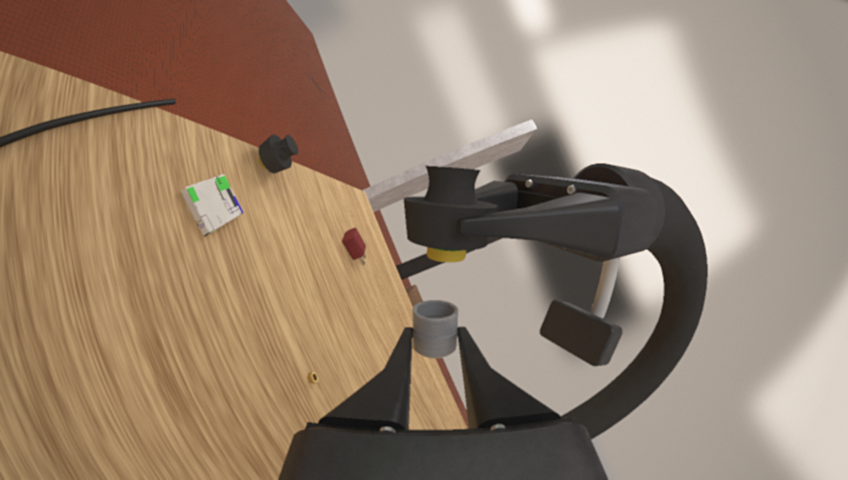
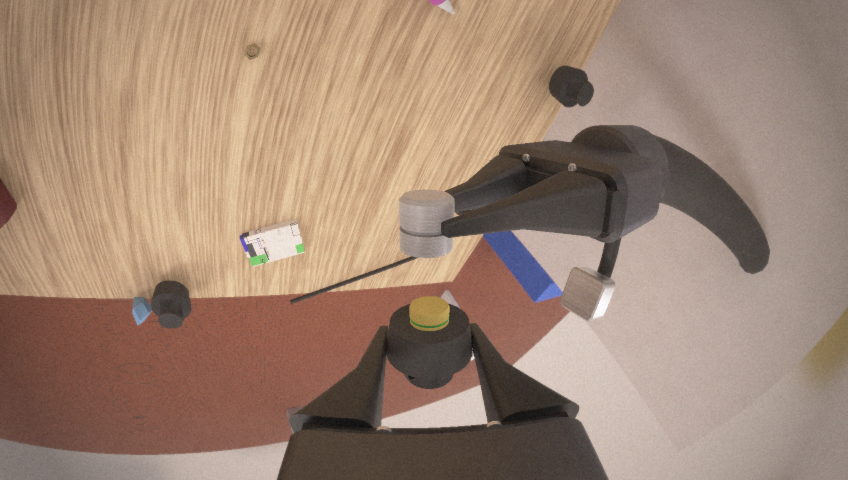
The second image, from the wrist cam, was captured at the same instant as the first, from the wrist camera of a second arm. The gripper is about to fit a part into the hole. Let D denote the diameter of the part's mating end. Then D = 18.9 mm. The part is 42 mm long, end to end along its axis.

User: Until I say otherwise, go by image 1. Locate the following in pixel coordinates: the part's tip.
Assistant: (446, 256)
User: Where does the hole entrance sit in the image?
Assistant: (435, 309)
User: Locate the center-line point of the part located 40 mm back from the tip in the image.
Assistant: (452, 172)
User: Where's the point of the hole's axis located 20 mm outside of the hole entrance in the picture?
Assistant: (435, 272)
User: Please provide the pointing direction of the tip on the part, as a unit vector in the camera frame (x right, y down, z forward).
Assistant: [-0.07, 0.97, 0.22]
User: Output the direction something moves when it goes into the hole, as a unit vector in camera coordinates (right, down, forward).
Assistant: [0.00, 0.97, 0.23]
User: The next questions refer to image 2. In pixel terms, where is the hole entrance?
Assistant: (426, 247)
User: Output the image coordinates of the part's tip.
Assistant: (429, 305)
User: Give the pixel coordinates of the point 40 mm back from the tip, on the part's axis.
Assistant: (429, 369)
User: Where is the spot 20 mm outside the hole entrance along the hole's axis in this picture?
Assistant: (425, 286)
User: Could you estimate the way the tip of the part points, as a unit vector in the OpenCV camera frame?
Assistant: [-0.01, -0.95, -0.31]
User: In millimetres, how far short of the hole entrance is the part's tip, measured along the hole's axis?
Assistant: 27.5 mm
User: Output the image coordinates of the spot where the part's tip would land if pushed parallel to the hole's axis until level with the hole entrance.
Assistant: (430, 251)
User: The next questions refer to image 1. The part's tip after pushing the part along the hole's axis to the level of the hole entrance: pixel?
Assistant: (444, 308)
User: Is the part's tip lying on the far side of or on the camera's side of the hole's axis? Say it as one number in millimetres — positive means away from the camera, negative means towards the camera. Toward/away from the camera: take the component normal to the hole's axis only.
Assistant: 0.6
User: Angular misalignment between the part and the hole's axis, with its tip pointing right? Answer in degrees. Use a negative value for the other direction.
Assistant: -4
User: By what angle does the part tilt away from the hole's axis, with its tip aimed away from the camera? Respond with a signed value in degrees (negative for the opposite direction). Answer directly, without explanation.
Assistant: -1
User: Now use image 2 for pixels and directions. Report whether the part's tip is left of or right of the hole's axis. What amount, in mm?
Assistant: Right, 2.0 mm
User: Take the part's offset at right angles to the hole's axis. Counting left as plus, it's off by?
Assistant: -2.0 mm
